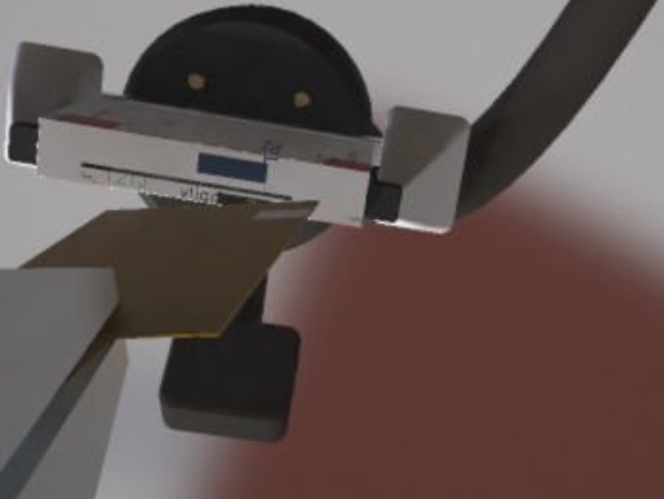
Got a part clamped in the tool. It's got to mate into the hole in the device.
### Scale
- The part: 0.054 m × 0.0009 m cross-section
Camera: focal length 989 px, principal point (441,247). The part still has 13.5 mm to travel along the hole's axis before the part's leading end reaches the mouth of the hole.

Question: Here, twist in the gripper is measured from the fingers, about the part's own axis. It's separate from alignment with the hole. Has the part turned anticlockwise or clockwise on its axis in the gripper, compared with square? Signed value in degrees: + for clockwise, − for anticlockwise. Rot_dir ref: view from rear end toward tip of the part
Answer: 1
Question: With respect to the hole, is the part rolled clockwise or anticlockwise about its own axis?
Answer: anticlockwise
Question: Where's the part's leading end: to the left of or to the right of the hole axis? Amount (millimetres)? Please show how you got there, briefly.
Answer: Tip at (212,206), hole at (187,181)
Gap along the axis ≈ 13.5 mm
Pushed straight in, it lands at (221,195)
Its miss has a component of 33.0 px to the right
Scale that way ≈ 3.88 px/mm
Offset = 33.0 / 3.88 = 8.5 mm
=> 8.5 mm right
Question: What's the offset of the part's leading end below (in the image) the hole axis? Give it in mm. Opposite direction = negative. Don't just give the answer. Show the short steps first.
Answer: Tip at (212,206), hole at (187,181)
Gap along the axis ≈ 13.5 mm
Pushed straight in, it lands at (221,195)
Its miss has a component of 13.7 px toward the bottom of the picture
Scale that way ≈ 3.78 px/mm
Offset = 13.7 / 3.78 = 3.6 mm
=> 3.6
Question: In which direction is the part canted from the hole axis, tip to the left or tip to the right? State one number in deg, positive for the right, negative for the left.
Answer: 6
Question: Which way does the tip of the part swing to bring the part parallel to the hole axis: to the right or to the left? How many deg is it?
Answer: 6° left
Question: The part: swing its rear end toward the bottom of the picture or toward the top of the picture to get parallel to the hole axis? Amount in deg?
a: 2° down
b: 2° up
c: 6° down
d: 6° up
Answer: b
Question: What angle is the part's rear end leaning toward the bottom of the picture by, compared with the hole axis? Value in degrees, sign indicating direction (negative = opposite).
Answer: 2
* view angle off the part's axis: 23°
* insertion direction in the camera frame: [-0.04, -0.26, 0.96]
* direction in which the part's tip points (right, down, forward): [0.07, -0.29, 0.95]
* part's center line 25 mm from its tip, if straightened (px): (191,231)
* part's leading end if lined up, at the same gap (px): (176,192)
